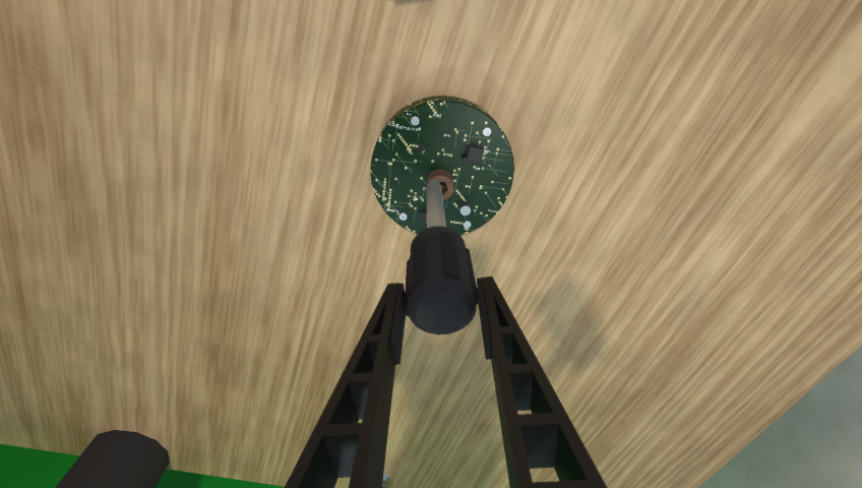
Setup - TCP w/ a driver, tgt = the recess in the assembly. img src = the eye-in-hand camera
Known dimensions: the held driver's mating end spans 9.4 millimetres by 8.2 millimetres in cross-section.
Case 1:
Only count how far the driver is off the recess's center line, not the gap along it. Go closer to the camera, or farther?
Farther.
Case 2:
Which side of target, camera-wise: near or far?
Near.
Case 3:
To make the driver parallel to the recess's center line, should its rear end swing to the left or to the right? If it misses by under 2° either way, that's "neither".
neither
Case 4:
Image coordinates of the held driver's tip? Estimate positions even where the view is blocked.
(433, 186)
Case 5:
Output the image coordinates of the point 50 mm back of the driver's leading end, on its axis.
(436, 224)
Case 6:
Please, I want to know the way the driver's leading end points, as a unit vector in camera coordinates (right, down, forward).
[-0.04, -0.49, 0.87]
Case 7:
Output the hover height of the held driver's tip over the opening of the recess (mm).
11.2 mm
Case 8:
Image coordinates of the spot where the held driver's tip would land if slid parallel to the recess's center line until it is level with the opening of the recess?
(433, 179)
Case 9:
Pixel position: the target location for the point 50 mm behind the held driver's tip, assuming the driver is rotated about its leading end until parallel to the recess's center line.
(436, 224)
